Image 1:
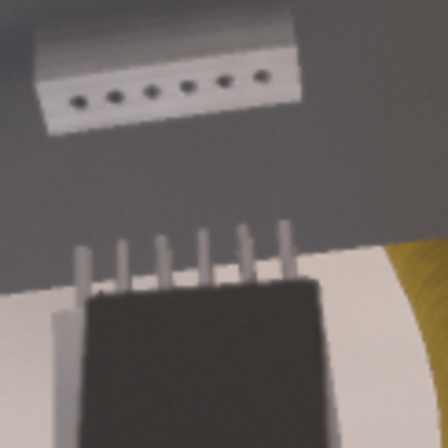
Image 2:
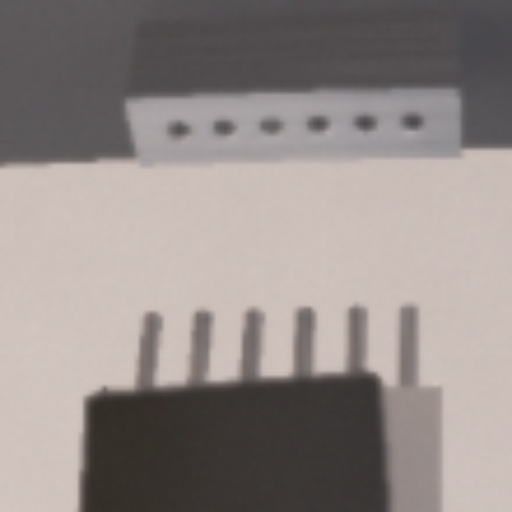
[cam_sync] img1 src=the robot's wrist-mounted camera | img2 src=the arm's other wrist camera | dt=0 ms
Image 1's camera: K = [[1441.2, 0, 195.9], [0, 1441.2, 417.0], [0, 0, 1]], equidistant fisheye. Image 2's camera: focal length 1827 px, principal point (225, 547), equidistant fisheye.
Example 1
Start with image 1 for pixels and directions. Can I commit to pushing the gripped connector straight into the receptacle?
Yes. It's lined up and straight, so guide it straight in.
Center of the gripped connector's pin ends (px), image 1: (182, 237)
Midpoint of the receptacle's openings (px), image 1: (169, 90)
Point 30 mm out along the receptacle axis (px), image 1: (190, 343)
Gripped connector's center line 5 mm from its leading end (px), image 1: (186, 282)
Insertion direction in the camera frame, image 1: [-0.07, -0.83, 0.56]
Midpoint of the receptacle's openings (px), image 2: (294, 127)
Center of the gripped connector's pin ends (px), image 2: (280, 314)
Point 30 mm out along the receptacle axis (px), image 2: (271, 452)
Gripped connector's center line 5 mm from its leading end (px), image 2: (276, 371)
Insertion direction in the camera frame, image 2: [0.07, -0.84, 0.54]
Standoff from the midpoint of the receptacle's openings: 18.5 mm
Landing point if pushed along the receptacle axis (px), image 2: (293, 126)
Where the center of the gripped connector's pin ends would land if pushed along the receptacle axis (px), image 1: (170, 91)
